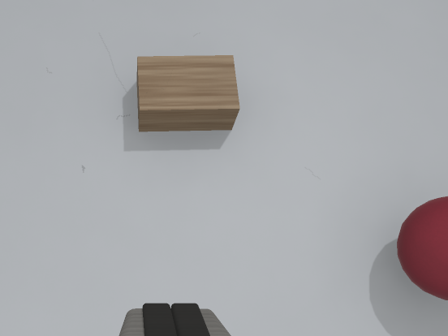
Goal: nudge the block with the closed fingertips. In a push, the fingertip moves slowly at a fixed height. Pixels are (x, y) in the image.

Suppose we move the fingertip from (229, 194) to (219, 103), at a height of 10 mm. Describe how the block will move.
It slides, and turns counterclockwise by about 30° (seen from above).
